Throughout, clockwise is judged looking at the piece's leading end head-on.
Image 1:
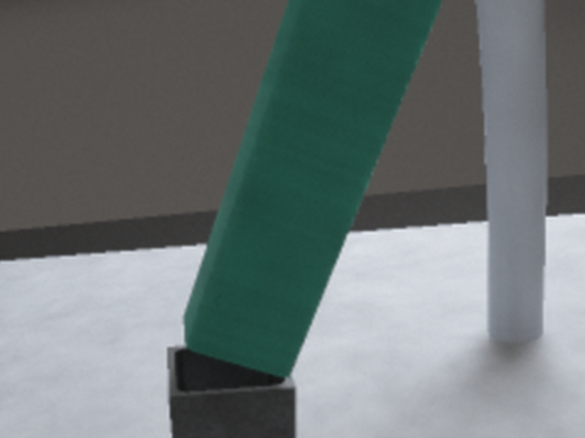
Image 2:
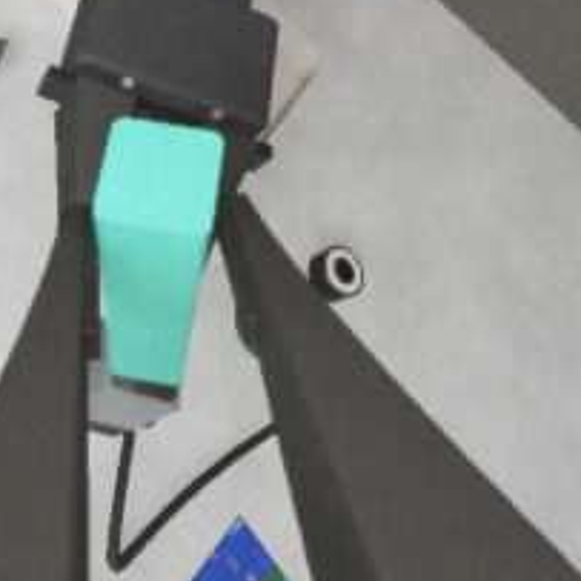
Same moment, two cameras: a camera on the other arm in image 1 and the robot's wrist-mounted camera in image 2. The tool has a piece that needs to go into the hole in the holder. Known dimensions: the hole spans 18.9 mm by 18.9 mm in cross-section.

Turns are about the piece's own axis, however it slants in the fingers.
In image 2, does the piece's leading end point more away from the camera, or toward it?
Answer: away

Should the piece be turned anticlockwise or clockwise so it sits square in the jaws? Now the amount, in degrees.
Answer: clockwise, 14.7 deg
